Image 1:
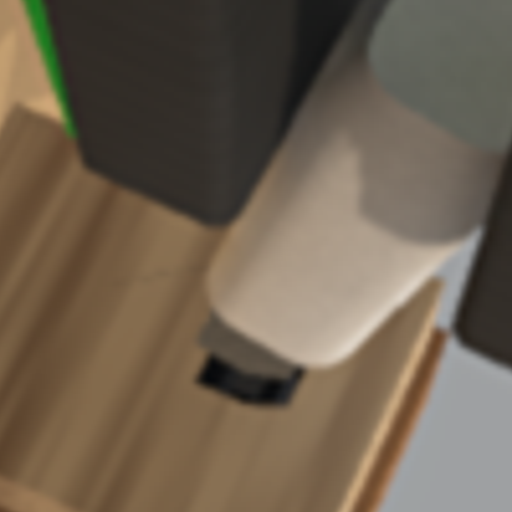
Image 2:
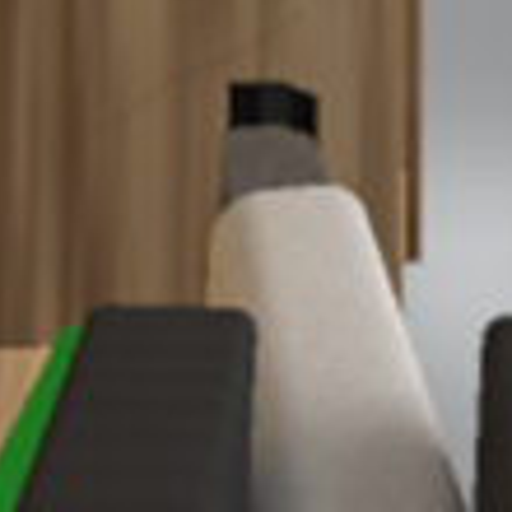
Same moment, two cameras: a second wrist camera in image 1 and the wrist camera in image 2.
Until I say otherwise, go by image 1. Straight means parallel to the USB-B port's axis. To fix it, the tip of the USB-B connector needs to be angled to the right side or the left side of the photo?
It needs to be angled to the right side.
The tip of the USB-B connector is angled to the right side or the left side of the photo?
It is angled to the left side.
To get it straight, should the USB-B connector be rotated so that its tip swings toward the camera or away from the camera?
Toward the camera
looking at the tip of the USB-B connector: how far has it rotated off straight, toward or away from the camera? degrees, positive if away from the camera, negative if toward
+6°
